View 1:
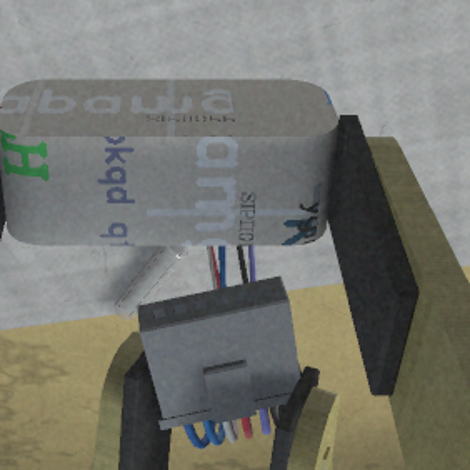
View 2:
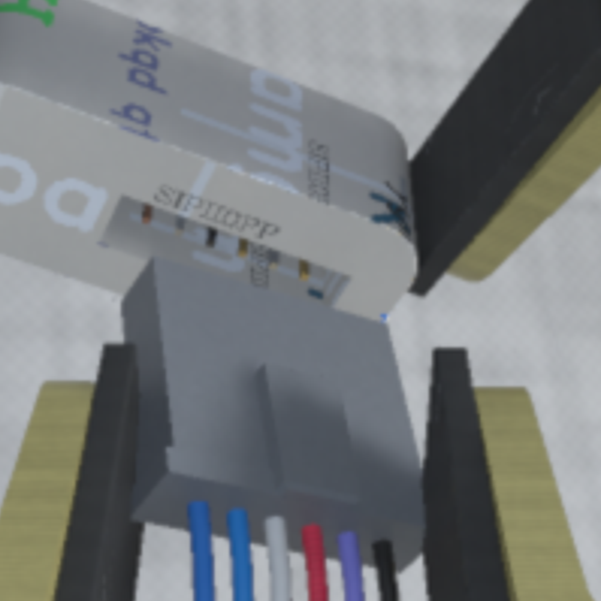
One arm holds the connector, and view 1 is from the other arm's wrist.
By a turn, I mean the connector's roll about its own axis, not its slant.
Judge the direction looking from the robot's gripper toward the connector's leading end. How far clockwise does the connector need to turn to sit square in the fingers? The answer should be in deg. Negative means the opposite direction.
-30

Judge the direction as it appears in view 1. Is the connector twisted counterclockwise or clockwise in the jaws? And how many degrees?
Counterclockwise, 30°
